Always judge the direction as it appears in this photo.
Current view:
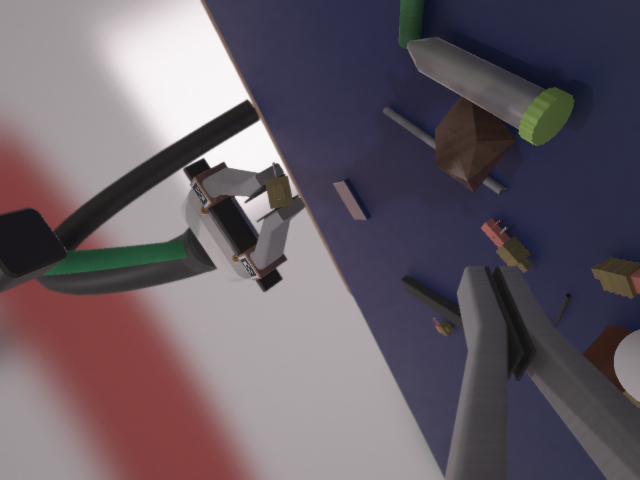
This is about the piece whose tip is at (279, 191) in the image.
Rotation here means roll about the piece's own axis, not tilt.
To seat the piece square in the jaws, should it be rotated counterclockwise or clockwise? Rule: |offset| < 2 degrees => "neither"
counterclockwise

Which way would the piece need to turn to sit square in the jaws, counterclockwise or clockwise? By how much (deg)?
counterclockwise, 21 degrees
